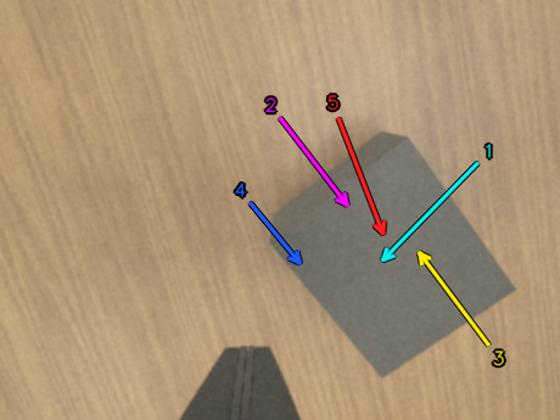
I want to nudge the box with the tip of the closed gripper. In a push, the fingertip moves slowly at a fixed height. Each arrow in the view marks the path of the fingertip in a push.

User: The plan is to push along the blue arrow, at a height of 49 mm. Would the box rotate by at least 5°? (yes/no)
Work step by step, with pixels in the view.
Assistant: The push goes from [250, 203] to [299, 262].
In the view, it goes mostly down.
The center of mass is at [381, 248]. Projected to the push's height, it's at [390, 260].
The push's line passes left of the center of mass.
Pushing down, left of the center of mass, turns it counterclockwise.
Answer: yes
